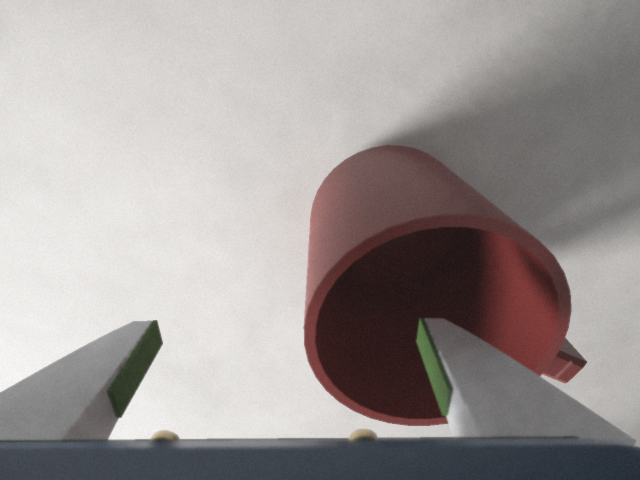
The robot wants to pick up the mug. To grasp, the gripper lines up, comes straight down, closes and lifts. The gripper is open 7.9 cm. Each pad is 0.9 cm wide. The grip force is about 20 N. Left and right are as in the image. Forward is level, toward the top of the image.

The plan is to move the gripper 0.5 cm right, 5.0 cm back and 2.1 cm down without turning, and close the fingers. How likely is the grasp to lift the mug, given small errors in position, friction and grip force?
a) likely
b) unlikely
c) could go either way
b

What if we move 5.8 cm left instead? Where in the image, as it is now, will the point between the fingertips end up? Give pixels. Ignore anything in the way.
[101, 330]

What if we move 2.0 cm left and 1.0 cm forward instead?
[221, 302]

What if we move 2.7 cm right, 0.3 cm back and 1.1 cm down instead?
[371, 317]
